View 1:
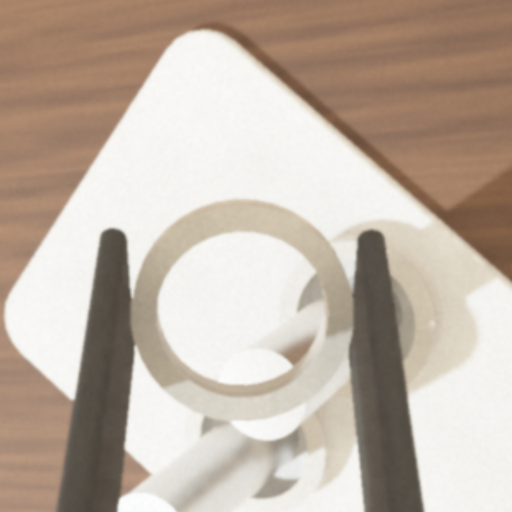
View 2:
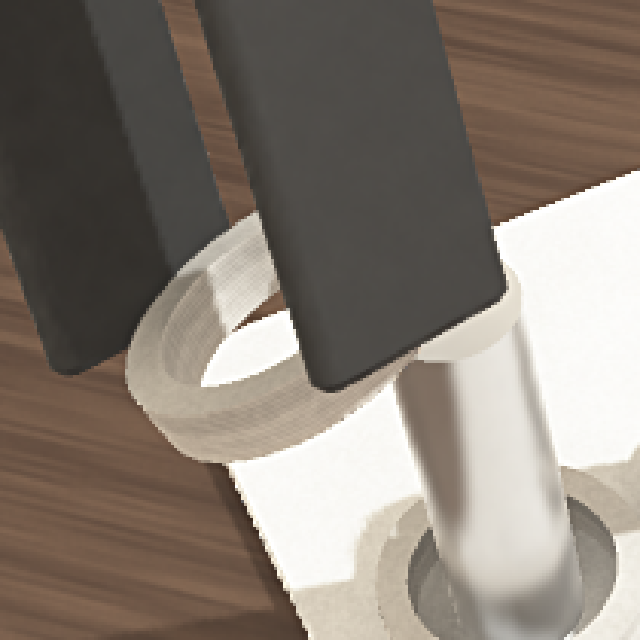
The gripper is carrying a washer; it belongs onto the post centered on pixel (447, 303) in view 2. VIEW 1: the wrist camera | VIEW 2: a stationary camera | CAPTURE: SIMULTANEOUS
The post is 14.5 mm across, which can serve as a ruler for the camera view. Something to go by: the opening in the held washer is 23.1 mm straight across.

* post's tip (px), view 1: (261, 394)
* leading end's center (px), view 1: (241, 305)
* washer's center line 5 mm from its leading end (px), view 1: (242, 314)
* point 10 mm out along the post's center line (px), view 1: (234, 415)
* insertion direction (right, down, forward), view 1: [0.38, -0.29, 0.88]
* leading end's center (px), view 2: (309, 342)
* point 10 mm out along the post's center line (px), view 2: (430, 231)
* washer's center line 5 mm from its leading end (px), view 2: (278, 301)
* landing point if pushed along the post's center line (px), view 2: (335, 425)
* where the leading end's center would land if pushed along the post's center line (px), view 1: (273, 286)
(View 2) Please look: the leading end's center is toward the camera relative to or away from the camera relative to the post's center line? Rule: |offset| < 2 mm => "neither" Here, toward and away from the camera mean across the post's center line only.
toward
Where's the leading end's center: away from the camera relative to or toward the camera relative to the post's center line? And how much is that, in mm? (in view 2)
toward, 11 mm
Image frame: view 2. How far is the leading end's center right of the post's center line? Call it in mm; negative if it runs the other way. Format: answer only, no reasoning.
-13
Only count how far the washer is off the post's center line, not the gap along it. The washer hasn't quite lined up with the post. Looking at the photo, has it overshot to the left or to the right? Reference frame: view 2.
It has overshot to the left.
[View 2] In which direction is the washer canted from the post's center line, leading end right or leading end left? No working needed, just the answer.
right
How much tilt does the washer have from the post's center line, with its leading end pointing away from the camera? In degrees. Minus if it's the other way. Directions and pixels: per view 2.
-17.5
